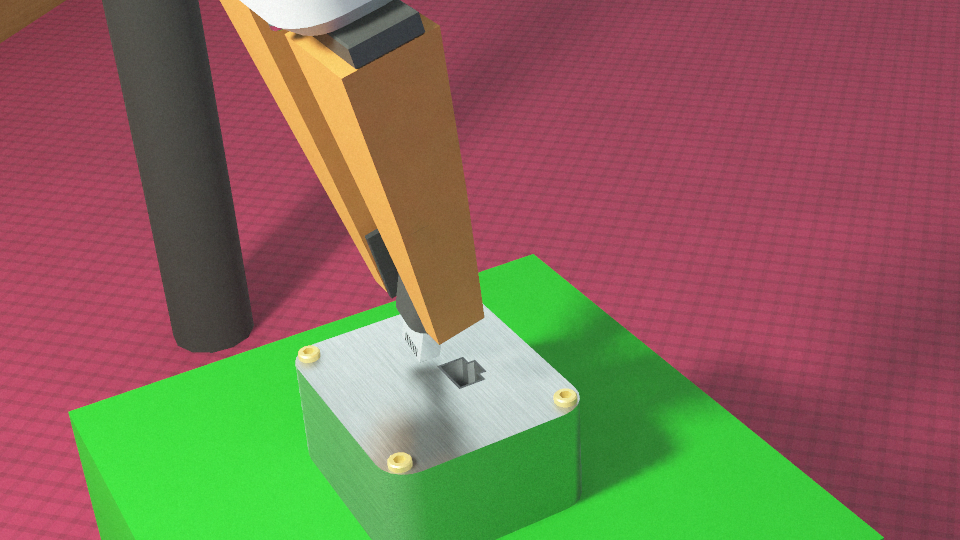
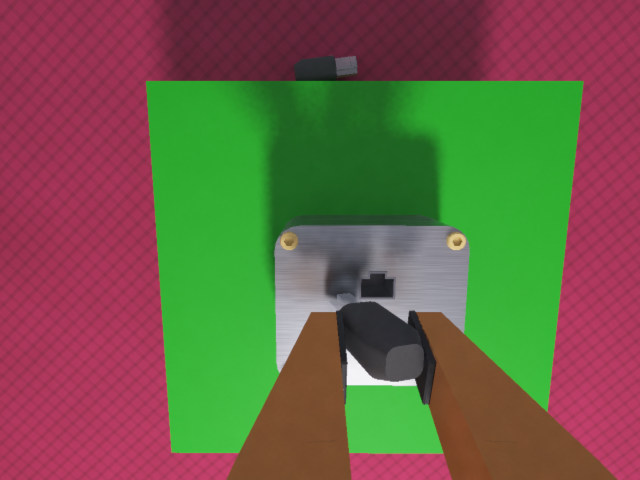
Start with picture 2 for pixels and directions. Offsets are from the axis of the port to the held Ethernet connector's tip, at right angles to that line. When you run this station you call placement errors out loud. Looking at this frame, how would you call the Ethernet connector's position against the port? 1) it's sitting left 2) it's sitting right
1
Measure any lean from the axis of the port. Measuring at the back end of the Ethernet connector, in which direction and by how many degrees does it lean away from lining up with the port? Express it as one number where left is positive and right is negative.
-17°
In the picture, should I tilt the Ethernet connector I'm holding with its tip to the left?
No
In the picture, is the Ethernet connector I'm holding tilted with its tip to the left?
Yes
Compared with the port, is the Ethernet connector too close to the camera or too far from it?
Too far
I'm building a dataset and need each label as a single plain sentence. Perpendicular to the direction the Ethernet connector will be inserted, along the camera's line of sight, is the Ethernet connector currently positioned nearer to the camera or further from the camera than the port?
It is positioned further from the camera.
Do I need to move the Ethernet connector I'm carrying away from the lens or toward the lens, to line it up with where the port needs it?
I need to move it toward the lens.
